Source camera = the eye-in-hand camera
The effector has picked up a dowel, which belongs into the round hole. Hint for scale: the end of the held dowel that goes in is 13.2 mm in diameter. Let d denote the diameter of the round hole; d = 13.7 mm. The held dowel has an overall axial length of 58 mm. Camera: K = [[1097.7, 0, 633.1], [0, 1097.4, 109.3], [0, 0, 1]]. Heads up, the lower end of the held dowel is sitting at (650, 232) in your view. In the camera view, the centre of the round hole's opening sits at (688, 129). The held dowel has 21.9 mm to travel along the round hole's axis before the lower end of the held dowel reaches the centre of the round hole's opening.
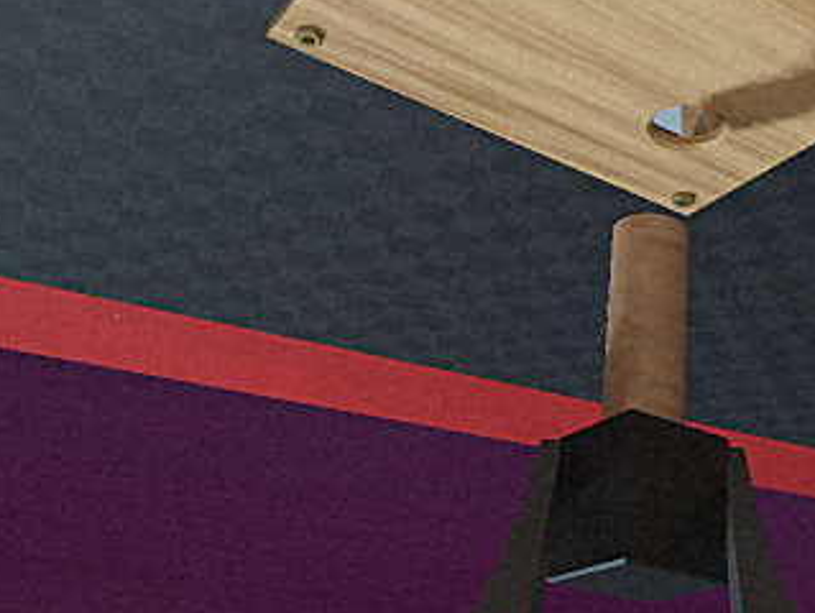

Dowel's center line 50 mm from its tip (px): (639, 526)
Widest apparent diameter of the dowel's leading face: 75 px
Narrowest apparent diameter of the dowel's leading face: 36 px
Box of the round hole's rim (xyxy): [651, 108, 724, 148]
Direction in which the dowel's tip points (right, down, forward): [0.04, -0.82, 0.57]
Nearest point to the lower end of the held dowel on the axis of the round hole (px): (686, 232)
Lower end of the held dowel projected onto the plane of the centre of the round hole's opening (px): (654, 128)

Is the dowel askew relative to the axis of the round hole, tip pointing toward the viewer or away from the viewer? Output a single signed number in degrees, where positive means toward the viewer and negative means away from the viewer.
-0.3

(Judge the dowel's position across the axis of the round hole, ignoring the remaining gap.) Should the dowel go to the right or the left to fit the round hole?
It should go to the right.
